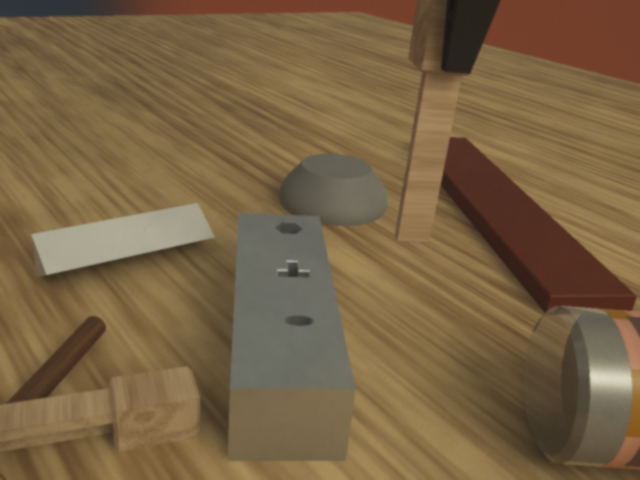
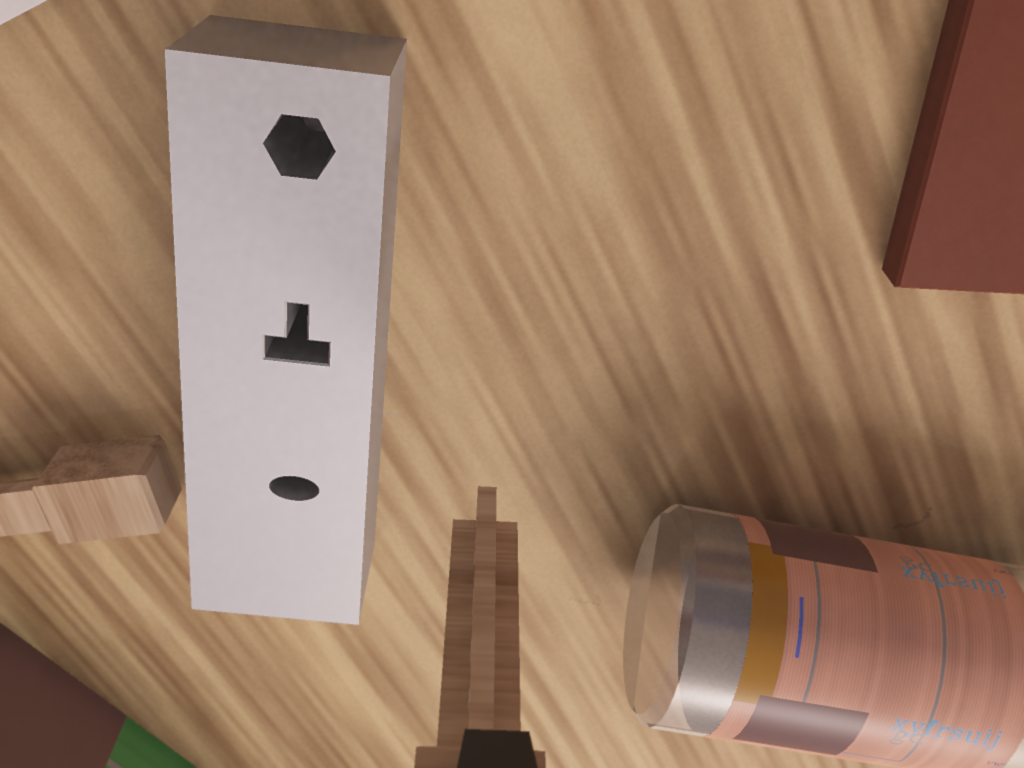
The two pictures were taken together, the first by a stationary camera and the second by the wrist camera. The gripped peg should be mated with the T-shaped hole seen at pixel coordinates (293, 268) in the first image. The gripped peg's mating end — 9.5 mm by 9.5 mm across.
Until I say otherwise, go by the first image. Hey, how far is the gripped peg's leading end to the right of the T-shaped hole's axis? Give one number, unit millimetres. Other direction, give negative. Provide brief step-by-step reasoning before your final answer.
Tip at [408, 235], T-shaped hole at [293, 268]
Gap along the axis ≈ 20.7 mm
Pushed straight in, it lands at [398, 295]
Its miss has a component of 108.1 px to the right
Scale that way ≈ 3.19 px/mm
Offset = 108.1 / 3.19 = 33.9 mm
Answer: 33.9

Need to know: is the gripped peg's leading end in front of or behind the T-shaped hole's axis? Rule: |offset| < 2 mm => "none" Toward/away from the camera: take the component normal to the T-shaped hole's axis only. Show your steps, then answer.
The first image: tip at [408, 235], T-shaped hole at [293, 268]
The second image: tip at [485, 511], T-shaped hole at [296, 333]
Let g be the gap along the axis, d the offset away from the first image's camera, and s the offset to the right in the first image
s ≈ 33.9 mm
In the first image it looks 12.3 mm out along the axis: 0.87 g + 0.49 d - 0.04 s = 12.3
In the second image it looks 13.8 mm out along the axis: 0.5 g - 0.86 d - 0.12 s = 13.8
Solving: g = 20.6 mm, d = -8.8 mm
Answer: in front

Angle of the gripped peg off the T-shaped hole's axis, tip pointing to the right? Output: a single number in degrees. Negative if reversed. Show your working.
Tip at [408, 235]
50 mm back along its center line: [439, 62]
If it were straight, that would be at [437, 62]
The difference has a component of 2.9 px to the right
At about 3.89 px/mm, that's 2.9 / 3.89 = 0.7 mm
Its tail end leans asin(0.7 / 50) = 1° that way, so its tip points to the left
Answer: -1

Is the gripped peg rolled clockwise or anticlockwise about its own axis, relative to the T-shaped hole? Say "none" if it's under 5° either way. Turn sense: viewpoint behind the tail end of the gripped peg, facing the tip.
none
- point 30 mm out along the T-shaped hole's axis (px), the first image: [300, 181]
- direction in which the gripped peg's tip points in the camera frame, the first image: [-0.10, 0.89, 0.44]
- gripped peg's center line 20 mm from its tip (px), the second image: [483, 604]
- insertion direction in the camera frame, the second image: [0.01, -0.50, 0.87]
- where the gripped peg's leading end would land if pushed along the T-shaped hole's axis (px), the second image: [490, 434]

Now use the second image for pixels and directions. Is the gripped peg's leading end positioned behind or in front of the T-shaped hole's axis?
behind

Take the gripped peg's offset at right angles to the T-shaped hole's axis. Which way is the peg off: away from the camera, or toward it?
away
